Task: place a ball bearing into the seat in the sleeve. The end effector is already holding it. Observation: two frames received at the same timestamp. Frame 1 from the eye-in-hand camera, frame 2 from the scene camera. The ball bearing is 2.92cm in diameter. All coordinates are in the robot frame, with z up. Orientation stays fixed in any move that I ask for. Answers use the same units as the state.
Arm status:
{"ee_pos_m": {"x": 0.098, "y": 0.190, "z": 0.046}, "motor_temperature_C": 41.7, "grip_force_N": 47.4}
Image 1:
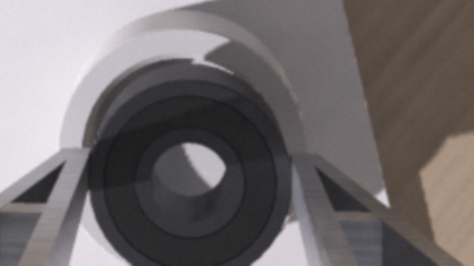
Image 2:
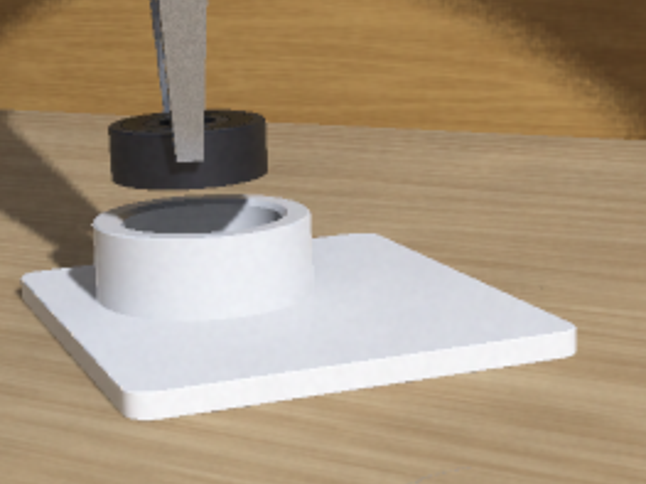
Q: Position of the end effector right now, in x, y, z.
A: {"x": 0.098, "y": 0.190, "z": 0.046}
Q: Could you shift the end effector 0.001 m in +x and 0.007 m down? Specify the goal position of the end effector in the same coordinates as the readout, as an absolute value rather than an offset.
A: {"x": 0.099, "y": 0.190, "z": 0.039}
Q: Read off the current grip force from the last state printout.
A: 47.4 N
